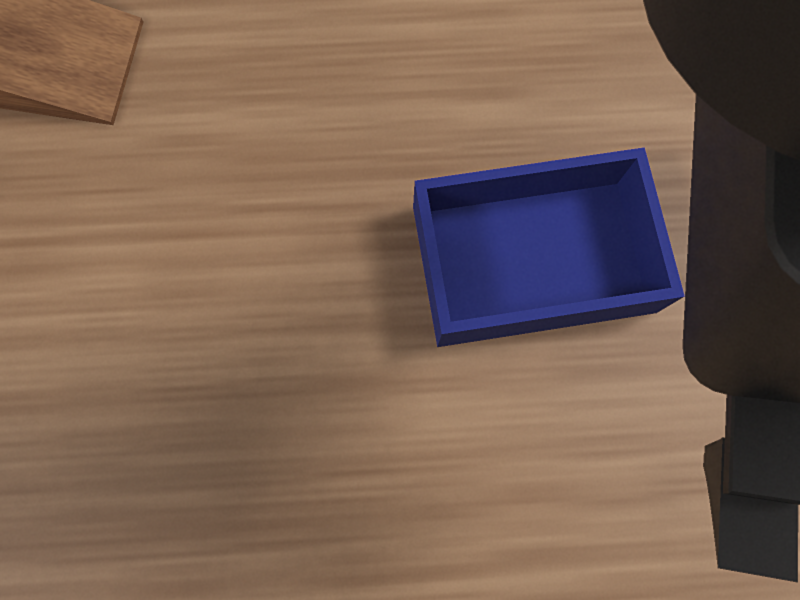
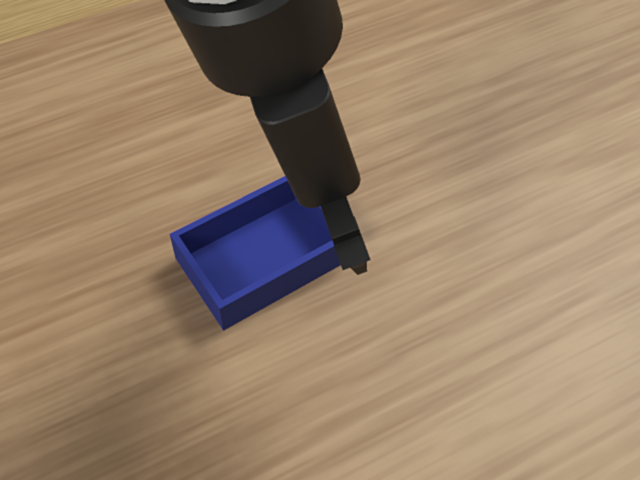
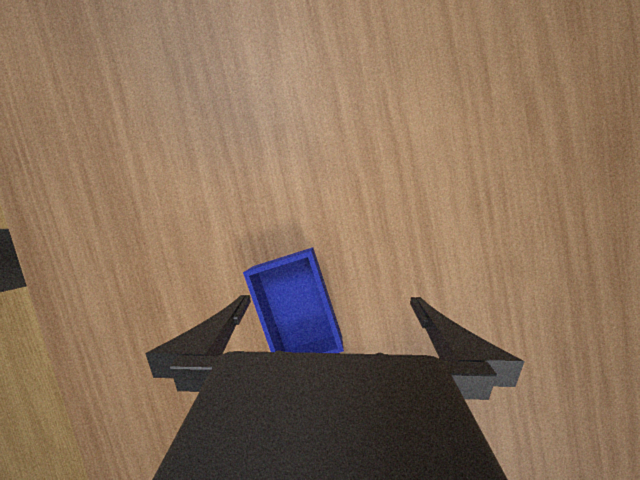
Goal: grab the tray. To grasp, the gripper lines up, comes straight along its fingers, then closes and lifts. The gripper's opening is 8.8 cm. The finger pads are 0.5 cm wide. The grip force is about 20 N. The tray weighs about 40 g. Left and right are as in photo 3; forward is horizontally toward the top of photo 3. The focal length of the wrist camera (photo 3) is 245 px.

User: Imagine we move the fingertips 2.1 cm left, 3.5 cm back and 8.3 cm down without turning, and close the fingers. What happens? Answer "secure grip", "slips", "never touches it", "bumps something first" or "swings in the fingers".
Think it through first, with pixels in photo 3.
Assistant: Open fingertips: [258, 305] and [355, 306]
Their height above the table: 1.1 cm
Way in: clear.
The fingers overlap it by 1.7 cm from their tips.
Width at the pads: 6.5 cm
Once gripped, the pads press on it about 15° from head-on.
Weight: about 40 g
Center of mass: [296, 304]
The pads can hold that.
Answer: secure grip

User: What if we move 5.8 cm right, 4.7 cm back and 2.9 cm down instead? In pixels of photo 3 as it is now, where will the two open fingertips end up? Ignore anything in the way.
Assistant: [349, 351] and [480, 354]

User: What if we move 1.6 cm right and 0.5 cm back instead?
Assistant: [279, 306] and [439, 309]
